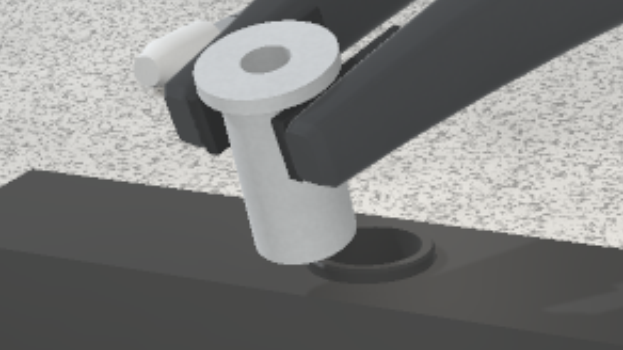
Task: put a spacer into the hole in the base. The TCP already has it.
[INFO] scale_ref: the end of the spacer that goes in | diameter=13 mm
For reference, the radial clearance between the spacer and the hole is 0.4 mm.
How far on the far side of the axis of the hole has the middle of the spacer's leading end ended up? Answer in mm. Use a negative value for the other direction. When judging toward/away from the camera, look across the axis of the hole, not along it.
-7.7
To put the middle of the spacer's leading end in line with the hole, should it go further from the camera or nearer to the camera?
Further
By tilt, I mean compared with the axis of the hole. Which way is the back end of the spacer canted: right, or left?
It's canted left.
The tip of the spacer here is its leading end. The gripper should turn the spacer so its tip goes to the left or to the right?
So the tip goes to the left.
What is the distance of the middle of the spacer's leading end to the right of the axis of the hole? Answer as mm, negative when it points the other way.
-8.1
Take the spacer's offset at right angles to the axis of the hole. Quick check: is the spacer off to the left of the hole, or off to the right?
It's off to the left.
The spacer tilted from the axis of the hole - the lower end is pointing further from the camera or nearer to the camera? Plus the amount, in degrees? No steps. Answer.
13.6° further
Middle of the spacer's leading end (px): (305, 233)
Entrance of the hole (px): (369, 245)
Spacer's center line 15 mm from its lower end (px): (282, 133)
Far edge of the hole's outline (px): (368, 226)
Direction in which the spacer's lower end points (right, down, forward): [0.19, 0.75, 0.63]
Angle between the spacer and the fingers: 87.1°
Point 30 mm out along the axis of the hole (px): (360, 18)
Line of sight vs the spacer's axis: 56.0°
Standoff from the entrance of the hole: 5.1 mm
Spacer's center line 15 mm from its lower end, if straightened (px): (299, 118)
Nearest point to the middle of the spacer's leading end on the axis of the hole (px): (368, 208)
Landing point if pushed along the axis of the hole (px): (307, 271)
